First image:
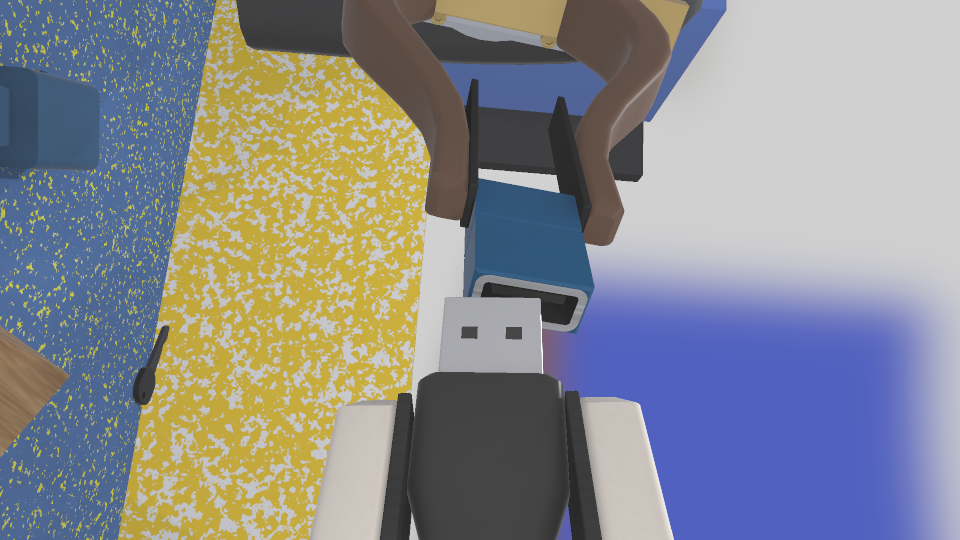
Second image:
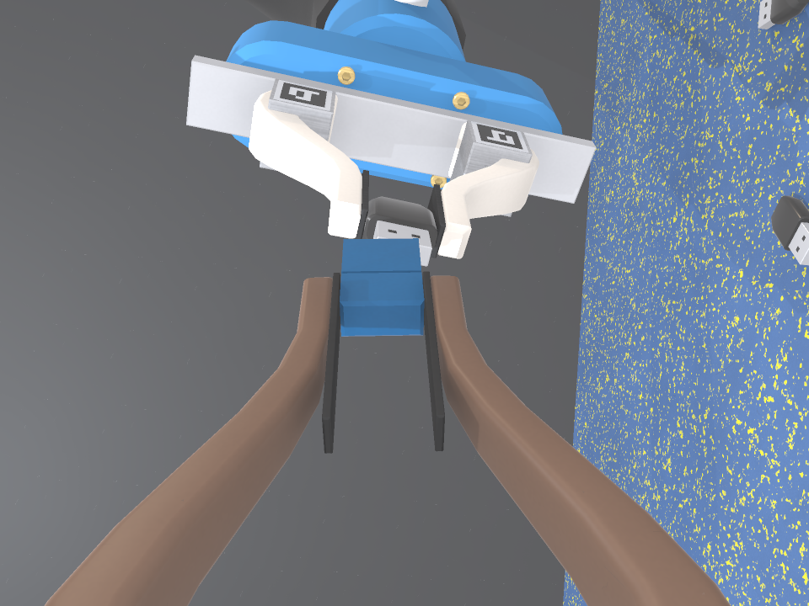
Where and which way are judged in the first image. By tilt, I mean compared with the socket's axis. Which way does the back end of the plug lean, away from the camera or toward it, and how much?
Away from the camera, 11 degrees.
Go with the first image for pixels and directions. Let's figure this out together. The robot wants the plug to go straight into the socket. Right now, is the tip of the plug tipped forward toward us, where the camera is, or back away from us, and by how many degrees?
Forward toward us, 11 degrees.
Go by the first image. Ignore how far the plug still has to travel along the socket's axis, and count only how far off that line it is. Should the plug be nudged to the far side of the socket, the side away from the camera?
Yes
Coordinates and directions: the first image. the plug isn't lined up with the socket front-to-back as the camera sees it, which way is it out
forward, toward the camera
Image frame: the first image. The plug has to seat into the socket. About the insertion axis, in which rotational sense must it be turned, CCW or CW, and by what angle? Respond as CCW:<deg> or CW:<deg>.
CW:13
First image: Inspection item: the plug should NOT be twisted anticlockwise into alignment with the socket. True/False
True
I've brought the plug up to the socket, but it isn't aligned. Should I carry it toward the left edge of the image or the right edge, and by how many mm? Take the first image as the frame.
The right edge, 4.5 mm
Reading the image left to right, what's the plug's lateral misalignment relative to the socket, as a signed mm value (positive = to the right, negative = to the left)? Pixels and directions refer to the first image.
-4.5 mm
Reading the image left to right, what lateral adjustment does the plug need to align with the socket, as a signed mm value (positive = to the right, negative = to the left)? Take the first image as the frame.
+4.5 mm
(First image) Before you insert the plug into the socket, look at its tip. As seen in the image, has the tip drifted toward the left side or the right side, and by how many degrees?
The right side, 3 degrees
